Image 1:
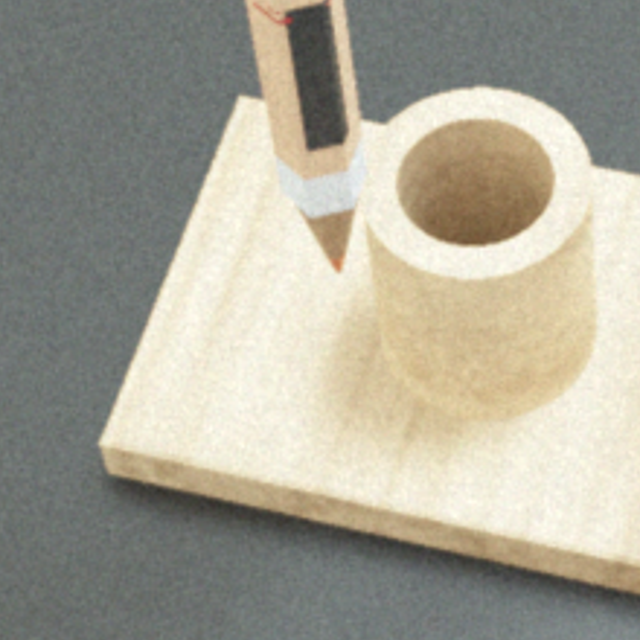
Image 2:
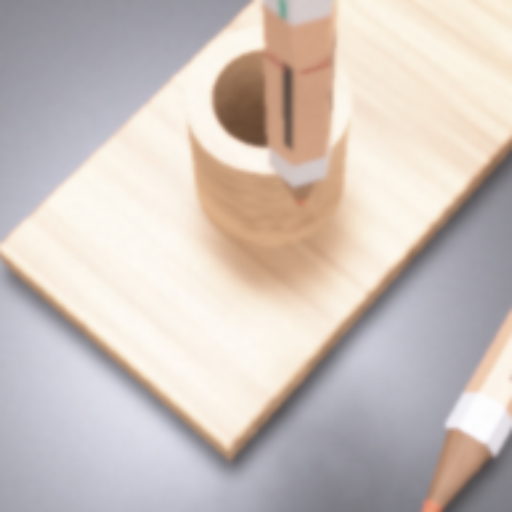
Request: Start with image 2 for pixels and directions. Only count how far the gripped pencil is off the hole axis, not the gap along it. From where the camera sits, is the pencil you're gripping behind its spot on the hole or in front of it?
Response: In front
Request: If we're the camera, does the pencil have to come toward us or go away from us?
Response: away from us
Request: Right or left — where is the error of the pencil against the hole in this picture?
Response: Right
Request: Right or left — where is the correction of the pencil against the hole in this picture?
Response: Left
